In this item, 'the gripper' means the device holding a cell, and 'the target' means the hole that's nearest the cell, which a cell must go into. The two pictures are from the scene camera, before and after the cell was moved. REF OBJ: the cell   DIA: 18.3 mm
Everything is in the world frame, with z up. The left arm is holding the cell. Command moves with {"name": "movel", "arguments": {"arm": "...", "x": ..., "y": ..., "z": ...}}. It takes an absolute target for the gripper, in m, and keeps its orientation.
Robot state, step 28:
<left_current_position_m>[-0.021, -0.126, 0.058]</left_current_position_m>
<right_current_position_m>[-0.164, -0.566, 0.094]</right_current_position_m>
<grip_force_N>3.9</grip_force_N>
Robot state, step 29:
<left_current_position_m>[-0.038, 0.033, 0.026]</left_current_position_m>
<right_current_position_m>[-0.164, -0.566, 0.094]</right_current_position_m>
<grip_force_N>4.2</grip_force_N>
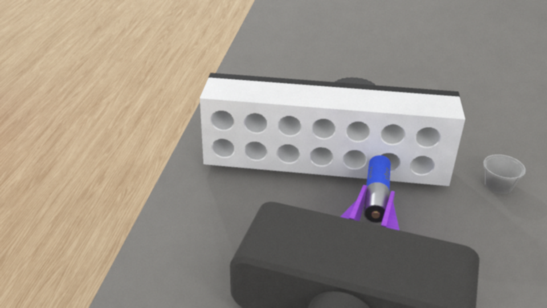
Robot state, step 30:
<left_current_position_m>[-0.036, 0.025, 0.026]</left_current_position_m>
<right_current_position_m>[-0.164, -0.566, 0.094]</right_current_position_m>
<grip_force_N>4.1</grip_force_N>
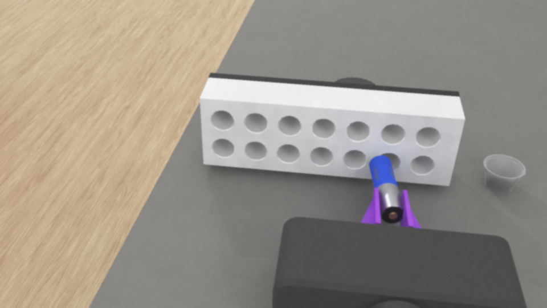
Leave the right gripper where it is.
{"name": "movel", "arguments": {"arm": "right", "x": -0.164, "y": -0.566, "z": 0.094}}
